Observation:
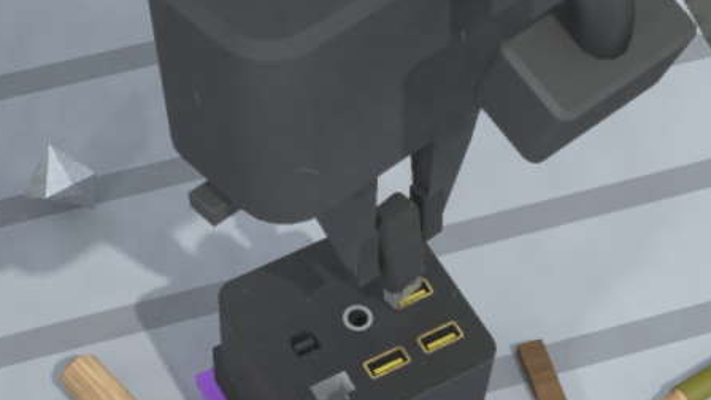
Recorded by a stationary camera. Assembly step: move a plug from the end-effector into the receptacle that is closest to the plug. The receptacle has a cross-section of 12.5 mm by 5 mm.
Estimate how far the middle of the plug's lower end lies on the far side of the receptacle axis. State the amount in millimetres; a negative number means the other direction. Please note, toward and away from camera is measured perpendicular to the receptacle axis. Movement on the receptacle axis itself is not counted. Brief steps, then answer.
Tip at [403, 292], receptacle at [410, 293]
Gap along the axis ≈ 2.6 mm
Pushed straight in, it lands at [402, 296]
Its miss has a component of 4.2 px towards the camera
Scale that way ≈ 2.67 px/mm
Offset = 4.2 / 2.67 = 1.6 mm
=> -1.6
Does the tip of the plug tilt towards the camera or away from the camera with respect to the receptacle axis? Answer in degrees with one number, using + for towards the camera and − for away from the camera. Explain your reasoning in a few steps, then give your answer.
Tip at [403, 292]
50 mm back along its center line: [393, 212]
If it were straight, that would be at [415, 199]
The difference has a component of 13.9 px towards the camera
At about 2.85 px/mm, that's 13.9 / 2.85 = 4.9 mm
Its rear end leans asin(4.9 / 50) = 6° that way, so its tip points away from the camera
=> -6
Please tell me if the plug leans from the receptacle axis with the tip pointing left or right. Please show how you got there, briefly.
Tip at [403, 292]
50 mm back along its center line: [393, 212]
If it were straight, that would be at [415, 199]
The difference has a component of 20.1 px left
At about 3.49 px/mm, that's 20.1 / 3.49 = 5.8 mm
Its rear end leans asin(5.8 / 50) = 7° that way, so its tip points right
=> Right
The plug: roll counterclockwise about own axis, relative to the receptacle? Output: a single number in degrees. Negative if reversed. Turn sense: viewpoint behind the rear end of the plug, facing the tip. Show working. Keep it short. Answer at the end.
Across its tip, its midline runs from [389, 304] to [417, 280]
Matched to the receptacle, that would run from [386, 301] to [419, 283]
So it's rolled about 12° counterclockwise
=> 12
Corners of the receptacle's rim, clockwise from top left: [389, 295], [423, 279], [431, 291], [397, 307]
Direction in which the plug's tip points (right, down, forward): [0.12, 0.43, 0.90]
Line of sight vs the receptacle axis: 32°
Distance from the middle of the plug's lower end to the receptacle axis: 2.8 mm
